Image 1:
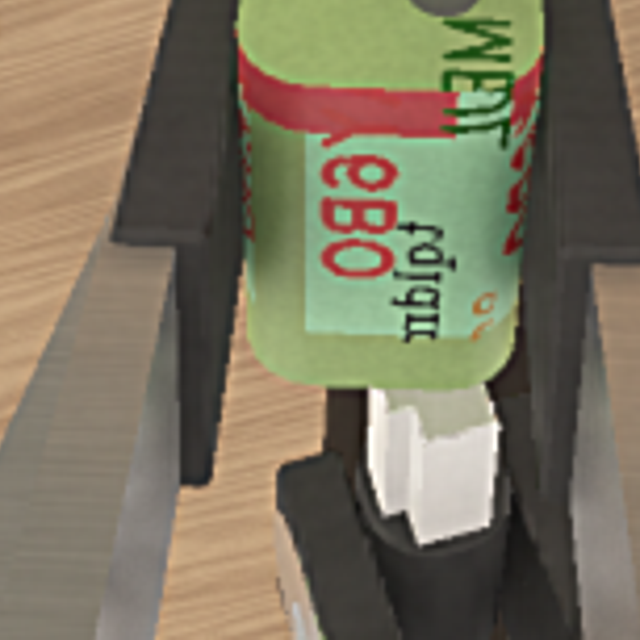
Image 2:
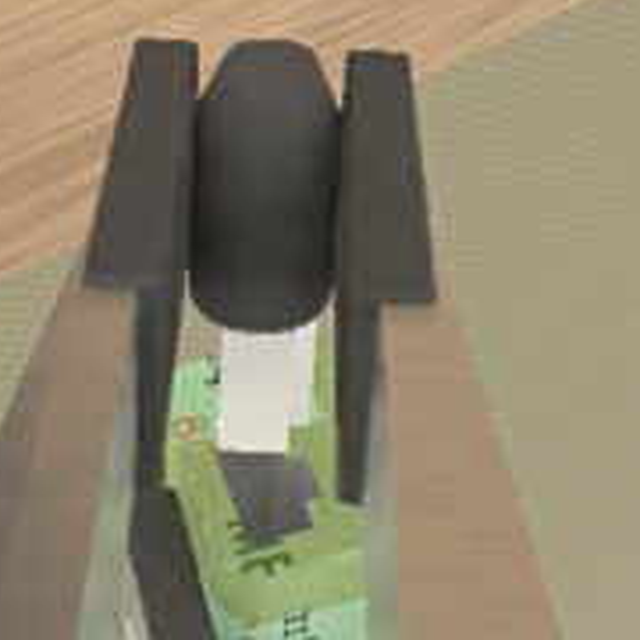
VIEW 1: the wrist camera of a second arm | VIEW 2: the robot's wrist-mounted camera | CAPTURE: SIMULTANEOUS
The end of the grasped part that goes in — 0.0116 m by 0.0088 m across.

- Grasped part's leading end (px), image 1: x=440, y=373
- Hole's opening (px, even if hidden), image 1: x=426, y=286
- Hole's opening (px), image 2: x=263, y=488
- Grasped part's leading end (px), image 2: x=252, y=406
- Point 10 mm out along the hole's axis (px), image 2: x=267, y=414
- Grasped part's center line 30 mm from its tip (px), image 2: x=266, y=155
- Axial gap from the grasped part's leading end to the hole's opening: 11.5 mm
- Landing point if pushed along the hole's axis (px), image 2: x=248, y=491
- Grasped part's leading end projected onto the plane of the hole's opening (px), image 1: x=446, y=286
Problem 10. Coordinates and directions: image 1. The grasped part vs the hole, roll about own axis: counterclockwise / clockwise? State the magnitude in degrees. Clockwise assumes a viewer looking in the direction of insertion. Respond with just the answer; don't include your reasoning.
Clockwise, 17.7°
